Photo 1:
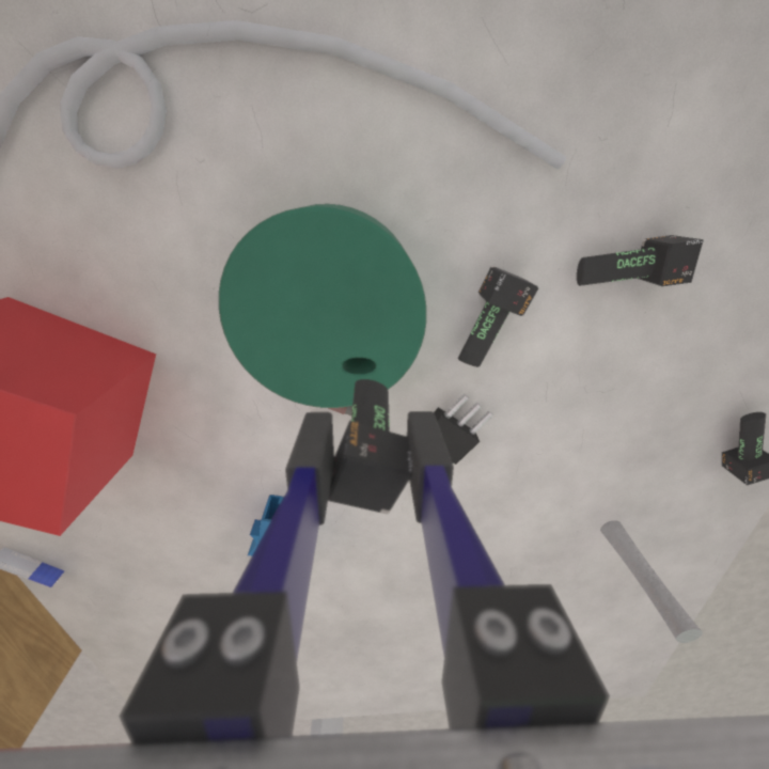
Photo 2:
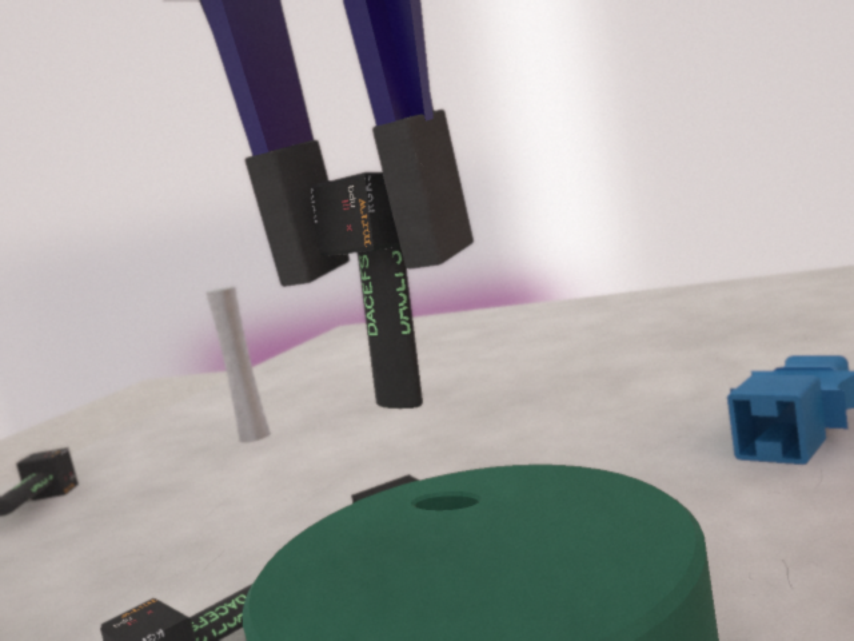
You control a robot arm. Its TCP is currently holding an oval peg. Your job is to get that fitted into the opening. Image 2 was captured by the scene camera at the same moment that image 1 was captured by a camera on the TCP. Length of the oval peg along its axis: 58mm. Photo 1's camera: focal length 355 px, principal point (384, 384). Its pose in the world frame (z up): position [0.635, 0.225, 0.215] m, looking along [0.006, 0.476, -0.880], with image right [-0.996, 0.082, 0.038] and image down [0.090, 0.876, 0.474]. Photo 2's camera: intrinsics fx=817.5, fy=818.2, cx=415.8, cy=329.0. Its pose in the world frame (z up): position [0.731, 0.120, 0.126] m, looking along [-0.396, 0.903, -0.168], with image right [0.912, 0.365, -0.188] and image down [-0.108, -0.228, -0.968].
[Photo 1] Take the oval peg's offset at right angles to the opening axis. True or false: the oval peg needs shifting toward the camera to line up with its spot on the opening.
False
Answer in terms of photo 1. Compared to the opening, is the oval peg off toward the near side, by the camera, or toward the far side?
Toward the near side, 3.0 mm.
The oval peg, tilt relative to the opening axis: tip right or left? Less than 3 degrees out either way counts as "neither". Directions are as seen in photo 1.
neither
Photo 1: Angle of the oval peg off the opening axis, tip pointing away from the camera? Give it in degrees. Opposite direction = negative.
-6
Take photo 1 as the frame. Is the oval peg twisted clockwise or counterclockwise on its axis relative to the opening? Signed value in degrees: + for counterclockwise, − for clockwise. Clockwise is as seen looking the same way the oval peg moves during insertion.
-20
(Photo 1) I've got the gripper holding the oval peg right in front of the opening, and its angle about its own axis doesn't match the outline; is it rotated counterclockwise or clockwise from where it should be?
It's rotated 20° clockwise from where it should be.
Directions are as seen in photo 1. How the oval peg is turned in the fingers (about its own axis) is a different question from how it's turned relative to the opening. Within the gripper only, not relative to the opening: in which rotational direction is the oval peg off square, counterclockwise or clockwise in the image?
Clockwise
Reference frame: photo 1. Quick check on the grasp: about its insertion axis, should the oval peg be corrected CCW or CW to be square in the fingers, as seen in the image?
CCW
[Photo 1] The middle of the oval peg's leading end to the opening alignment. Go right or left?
left
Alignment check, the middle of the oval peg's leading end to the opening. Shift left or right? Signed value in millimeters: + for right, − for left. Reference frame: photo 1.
-6.4
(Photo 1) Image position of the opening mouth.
(359, 366)
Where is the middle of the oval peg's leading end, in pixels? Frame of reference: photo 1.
(371, 386)
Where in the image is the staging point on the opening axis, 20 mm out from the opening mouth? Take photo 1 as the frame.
(358, 384)
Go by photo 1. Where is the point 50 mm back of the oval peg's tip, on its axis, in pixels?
(369, 470)
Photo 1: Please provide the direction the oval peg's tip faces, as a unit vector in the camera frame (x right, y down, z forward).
[-0.01, -0.56, 0.83]
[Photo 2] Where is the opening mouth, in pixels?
(445, 500)
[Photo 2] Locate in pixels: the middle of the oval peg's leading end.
(399, 405)
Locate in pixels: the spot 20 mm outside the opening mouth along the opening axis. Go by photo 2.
(431, 427)
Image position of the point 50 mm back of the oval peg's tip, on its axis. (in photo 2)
(375, 209)
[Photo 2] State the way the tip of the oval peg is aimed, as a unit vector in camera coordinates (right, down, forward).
[0.12, 0.99, 0.09]
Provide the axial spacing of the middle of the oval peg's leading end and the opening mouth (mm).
27.2 mm
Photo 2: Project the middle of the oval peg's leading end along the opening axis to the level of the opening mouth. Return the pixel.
(419, 504)
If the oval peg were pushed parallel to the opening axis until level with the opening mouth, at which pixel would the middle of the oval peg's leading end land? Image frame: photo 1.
(371, 361)
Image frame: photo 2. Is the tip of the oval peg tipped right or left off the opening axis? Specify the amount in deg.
left, 4 degrees
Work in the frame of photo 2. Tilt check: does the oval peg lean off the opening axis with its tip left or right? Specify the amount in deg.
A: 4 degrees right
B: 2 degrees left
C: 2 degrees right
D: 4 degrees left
D
